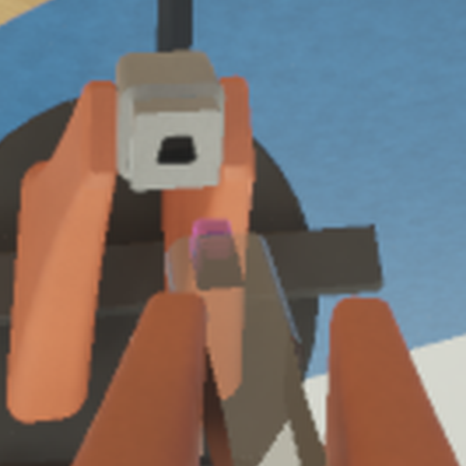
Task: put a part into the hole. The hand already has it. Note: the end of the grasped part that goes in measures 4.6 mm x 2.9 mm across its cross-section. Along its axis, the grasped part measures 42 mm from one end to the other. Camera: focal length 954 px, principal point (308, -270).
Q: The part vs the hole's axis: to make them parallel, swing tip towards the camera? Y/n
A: No
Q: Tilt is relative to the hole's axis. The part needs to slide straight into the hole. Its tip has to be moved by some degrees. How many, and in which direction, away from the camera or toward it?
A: 2.7 degrees, away from the camera.
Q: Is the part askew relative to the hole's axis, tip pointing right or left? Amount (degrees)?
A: Right, 1.4°
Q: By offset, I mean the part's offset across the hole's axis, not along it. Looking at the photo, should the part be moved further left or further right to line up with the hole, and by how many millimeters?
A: Further left, 1.2 mm
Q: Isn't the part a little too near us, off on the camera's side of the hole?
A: Yes
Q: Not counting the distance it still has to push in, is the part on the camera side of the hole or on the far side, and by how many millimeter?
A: On the camera side, 2.9 mm.
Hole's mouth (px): (177, 150)
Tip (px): (211, 232)
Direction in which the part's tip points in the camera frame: [-0.23, -0.01, 0.97]
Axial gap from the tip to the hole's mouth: 29.9 mm
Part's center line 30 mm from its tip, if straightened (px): (268, 426)
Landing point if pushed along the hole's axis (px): (179, 126)
